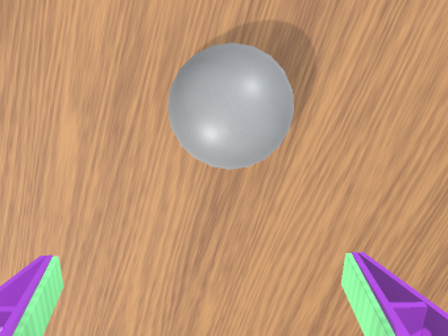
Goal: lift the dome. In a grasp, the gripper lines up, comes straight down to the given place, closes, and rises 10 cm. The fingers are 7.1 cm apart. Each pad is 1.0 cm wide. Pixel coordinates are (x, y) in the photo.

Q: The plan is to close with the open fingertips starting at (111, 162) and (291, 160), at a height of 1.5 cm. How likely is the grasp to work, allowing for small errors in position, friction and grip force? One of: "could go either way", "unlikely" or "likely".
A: unlikely
